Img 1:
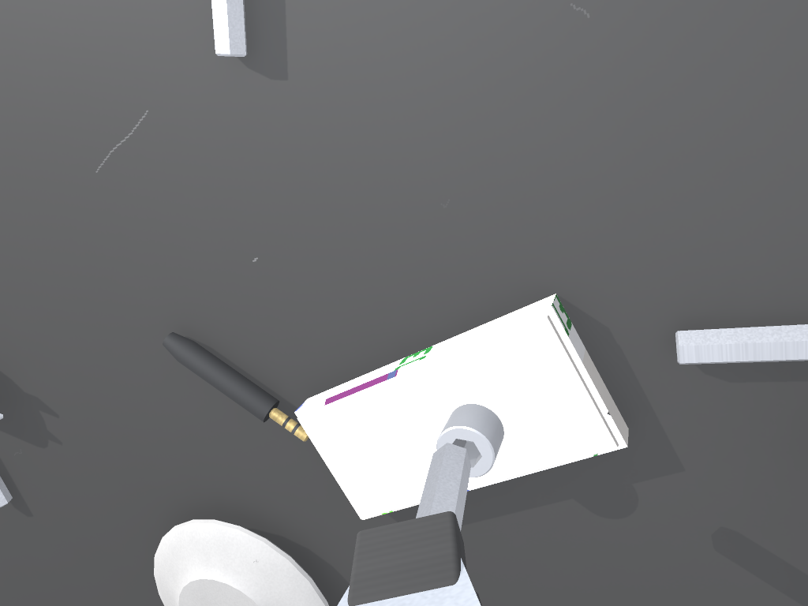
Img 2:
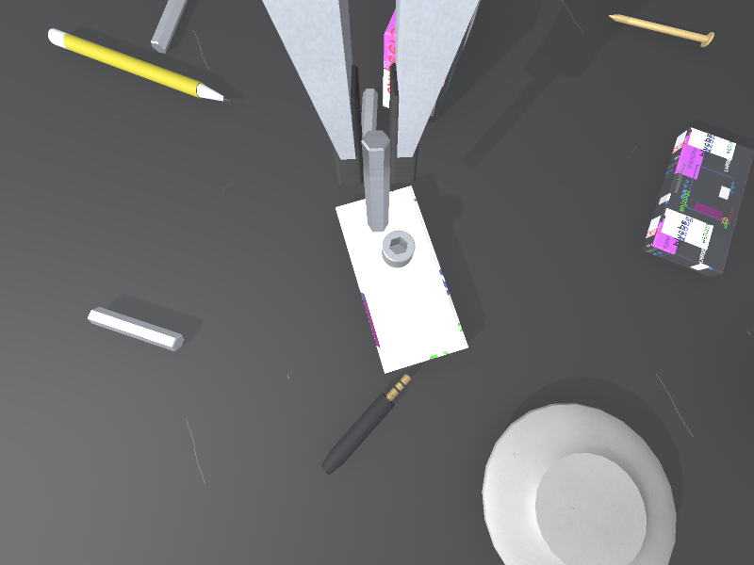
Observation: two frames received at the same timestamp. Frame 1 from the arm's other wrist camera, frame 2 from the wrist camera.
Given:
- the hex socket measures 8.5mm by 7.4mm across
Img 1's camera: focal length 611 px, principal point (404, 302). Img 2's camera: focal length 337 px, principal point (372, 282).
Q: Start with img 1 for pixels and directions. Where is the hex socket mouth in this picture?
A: (464, 453)

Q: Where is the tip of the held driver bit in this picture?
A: (452, 458)

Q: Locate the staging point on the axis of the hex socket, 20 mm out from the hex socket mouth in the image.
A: (439, 507)

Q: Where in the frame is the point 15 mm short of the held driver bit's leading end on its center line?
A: (442, 502)

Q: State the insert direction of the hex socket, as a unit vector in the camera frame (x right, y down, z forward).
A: [0.35, -0.35, 0.87]

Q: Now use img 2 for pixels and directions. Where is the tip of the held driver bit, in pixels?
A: (378, 224)

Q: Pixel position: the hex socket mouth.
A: (398, 245)

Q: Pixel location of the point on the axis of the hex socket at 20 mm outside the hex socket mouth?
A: (401, 229)

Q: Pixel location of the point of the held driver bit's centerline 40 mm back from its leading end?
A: (376, 150)

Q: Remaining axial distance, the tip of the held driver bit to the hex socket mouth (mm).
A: 15.7 mm

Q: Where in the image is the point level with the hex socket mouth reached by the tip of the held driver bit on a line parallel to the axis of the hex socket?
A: (377, 237)

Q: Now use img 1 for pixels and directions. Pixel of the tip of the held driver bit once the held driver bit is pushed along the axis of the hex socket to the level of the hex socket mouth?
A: (471, 419)

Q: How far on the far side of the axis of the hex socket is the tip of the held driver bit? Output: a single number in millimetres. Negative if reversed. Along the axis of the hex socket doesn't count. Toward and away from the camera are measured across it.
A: -9.6

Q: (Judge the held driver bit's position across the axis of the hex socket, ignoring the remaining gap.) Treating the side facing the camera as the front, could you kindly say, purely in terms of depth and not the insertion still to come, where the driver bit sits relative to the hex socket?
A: In front of it

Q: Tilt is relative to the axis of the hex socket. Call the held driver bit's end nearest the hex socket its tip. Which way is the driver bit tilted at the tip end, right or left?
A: Left

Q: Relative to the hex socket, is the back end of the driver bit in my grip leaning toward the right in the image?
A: Yes

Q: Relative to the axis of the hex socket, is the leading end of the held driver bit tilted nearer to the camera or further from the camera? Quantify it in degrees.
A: further, 6.2°

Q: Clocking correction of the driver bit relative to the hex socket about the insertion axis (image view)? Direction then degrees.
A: CCW 15.4 deg

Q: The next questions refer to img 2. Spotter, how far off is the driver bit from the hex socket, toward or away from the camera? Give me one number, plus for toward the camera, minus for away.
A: -2.8 mm

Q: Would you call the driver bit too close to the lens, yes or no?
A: No
